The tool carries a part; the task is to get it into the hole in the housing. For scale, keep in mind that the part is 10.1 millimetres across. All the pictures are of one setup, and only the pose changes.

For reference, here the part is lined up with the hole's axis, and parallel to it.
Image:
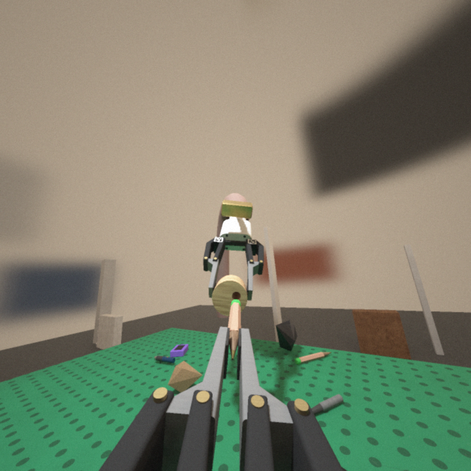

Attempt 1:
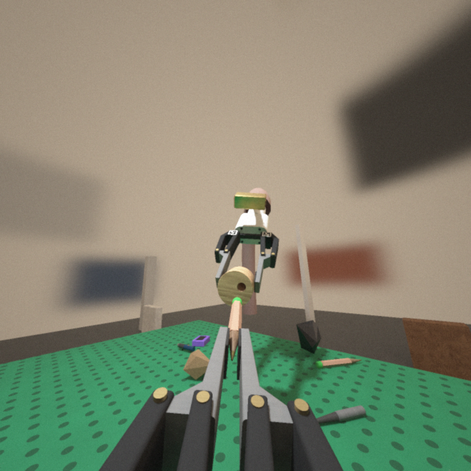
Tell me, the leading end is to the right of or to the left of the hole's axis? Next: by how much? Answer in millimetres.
1 mm left
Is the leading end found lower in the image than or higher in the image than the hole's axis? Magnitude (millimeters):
10 mm lower
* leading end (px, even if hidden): (237,301)
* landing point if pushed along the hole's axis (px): (240,295)

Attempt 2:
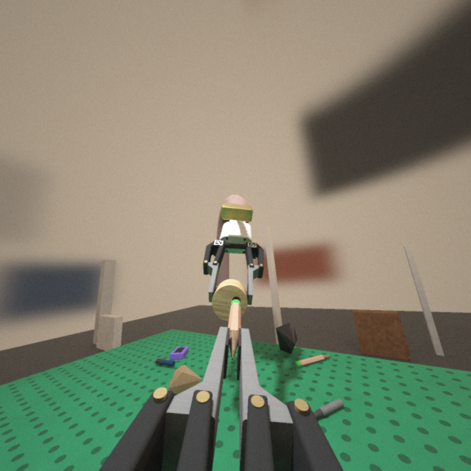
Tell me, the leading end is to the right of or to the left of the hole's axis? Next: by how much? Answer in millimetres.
0 mm
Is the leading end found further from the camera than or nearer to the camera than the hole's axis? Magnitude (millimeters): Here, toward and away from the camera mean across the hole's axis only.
6 mm nearer
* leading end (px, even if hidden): (235,303)
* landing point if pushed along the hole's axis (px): (236,296)

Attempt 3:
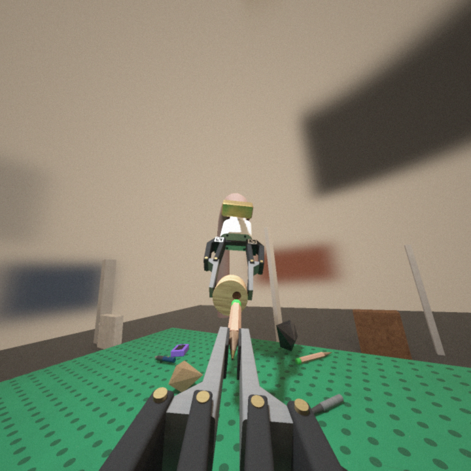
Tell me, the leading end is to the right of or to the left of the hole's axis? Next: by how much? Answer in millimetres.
0 mm
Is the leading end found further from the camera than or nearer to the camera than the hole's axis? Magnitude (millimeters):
0 mm
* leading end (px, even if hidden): (236,303)
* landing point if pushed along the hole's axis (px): (236,296)

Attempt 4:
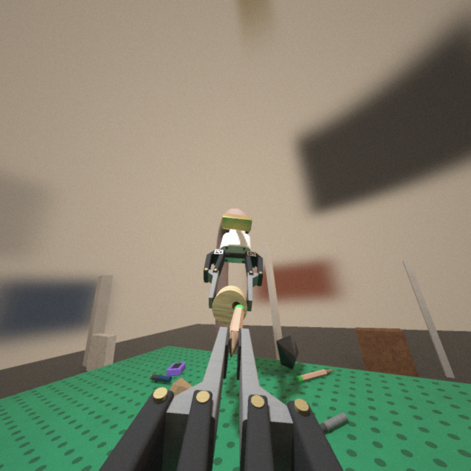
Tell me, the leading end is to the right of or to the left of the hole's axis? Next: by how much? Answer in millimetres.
4 mm right
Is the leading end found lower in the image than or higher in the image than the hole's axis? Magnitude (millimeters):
4 mm higher
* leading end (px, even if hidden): (239,309)
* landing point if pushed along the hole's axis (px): (239,302)

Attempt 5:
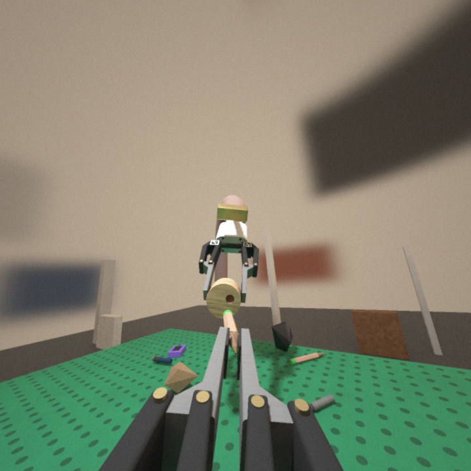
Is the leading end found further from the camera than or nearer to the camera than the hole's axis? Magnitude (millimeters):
6 mm further
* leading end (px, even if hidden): (227,314)
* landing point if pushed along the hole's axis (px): (229,303)

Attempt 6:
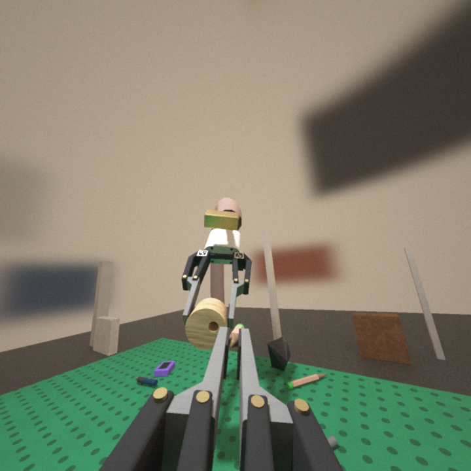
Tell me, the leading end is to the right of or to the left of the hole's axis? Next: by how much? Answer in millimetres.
28 mm right
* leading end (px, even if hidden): (239,329)
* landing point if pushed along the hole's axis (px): (239,328)

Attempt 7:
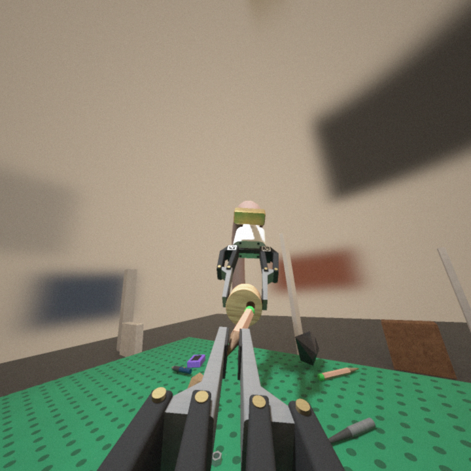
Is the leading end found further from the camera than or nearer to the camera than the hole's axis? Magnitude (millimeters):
2 mm nearer
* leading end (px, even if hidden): (250,311)
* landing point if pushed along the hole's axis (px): (250,304)
